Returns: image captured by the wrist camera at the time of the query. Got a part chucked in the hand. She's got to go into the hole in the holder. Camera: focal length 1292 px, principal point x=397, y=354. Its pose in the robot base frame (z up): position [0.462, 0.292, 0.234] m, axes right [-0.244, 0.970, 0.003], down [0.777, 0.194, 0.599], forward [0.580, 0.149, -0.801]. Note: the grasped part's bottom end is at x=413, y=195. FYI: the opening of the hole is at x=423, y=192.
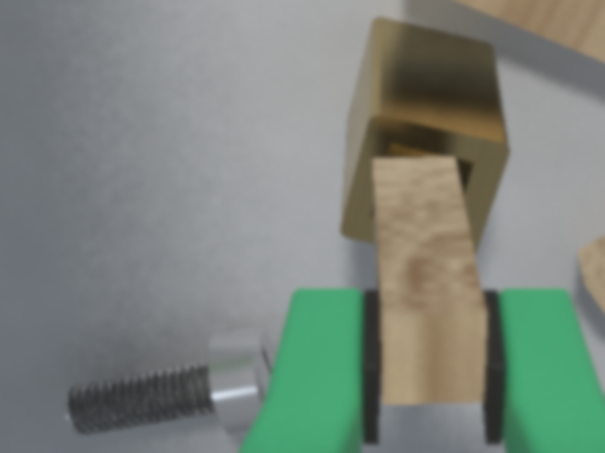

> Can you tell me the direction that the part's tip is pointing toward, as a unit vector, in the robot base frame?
[0.12, 0.00, -0.99]
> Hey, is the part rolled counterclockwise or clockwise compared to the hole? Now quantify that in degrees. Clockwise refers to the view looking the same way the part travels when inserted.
14.0° counterclockwise
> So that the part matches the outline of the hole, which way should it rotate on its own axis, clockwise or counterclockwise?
Clockwise
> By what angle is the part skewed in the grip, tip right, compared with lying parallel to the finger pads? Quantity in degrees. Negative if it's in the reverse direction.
-1.9
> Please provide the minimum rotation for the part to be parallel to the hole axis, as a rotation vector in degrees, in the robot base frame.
[0, 7, 0]
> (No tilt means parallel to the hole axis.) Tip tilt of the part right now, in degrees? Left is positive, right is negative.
+2.2°
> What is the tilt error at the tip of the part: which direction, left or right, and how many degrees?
Left, 2.2°
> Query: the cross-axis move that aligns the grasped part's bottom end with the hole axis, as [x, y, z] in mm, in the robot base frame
[2.8, 2.5, 0.0]
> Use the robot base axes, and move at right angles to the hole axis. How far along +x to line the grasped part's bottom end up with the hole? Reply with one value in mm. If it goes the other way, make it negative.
2.8
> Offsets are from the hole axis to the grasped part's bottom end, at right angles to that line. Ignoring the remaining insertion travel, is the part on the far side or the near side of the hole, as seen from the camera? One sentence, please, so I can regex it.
It is on the near side.
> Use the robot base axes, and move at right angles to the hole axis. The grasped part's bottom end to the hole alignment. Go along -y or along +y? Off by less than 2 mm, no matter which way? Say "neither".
+y
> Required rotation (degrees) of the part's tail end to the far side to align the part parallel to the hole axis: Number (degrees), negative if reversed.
6.8
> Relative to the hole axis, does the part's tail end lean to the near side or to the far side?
Near side
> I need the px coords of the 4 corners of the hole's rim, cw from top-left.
x=393, y=146, x=474, y=165, x=452, y=235, x=373, y=218
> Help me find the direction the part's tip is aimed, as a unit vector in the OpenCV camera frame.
[-0.04, -0.50, 0.87]
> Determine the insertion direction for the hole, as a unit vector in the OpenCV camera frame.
[0.00, -0.60, 0.80]
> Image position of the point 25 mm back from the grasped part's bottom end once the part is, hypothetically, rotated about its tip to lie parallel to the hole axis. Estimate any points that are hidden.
x=415, y=279
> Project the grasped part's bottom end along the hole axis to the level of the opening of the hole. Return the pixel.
x=413, y=174
